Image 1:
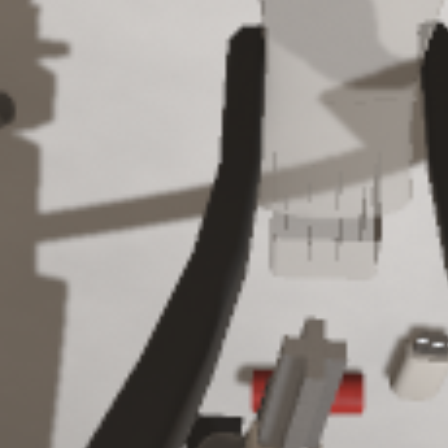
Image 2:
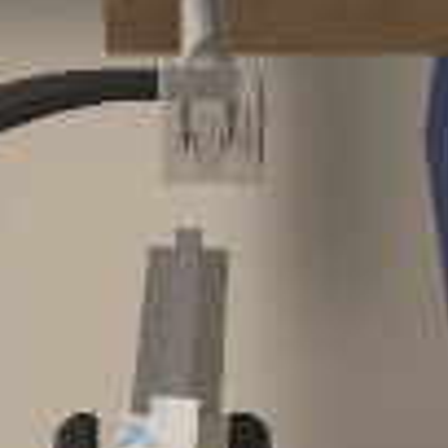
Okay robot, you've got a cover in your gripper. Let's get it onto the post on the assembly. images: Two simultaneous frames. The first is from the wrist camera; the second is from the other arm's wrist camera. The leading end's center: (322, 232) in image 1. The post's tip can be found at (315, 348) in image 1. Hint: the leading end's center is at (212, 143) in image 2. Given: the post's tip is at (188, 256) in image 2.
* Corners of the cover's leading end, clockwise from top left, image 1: (272, 185), (372, 188), (375, 281), (269, 278)
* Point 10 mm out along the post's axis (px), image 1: (328, 307)
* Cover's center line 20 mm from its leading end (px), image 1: (333, 140)
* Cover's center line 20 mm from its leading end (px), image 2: (206, 63)
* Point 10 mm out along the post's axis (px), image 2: (193, 197)
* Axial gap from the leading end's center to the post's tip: 24 mm
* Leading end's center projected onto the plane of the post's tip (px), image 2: (203, 277)
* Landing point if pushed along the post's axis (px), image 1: (292, 334)

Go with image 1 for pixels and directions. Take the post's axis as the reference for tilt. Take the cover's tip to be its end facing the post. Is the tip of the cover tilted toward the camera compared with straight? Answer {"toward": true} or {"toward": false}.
{"toward": false}

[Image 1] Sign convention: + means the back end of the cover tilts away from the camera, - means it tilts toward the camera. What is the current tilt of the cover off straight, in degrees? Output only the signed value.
-6

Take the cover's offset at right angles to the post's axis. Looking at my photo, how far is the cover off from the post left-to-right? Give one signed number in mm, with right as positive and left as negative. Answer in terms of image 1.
-4 mm

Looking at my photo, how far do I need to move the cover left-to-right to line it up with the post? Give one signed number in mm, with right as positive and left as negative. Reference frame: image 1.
+4 mm

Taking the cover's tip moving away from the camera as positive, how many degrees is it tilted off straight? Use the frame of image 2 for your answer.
-7°

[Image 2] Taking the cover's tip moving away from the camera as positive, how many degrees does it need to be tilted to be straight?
7°

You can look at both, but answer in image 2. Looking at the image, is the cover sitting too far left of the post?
No

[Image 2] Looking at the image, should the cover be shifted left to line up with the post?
Yes
